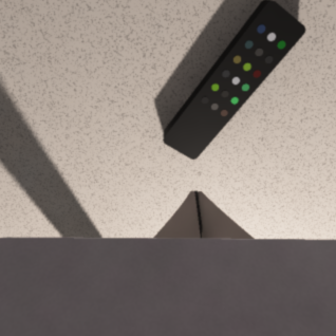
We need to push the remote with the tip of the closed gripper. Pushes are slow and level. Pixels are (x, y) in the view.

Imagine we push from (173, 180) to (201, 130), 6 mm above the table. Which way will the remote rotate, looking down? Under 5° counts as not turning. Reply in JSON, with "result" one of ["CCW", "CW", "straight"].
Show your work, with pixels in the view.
In the view, it goes mostly up.
The center of mass is at (226, 87).
The push's line passes through the center of mass.
Pushing up, through the center of mass, slides it with almost no turn.
Answer: {"result": "straight"}
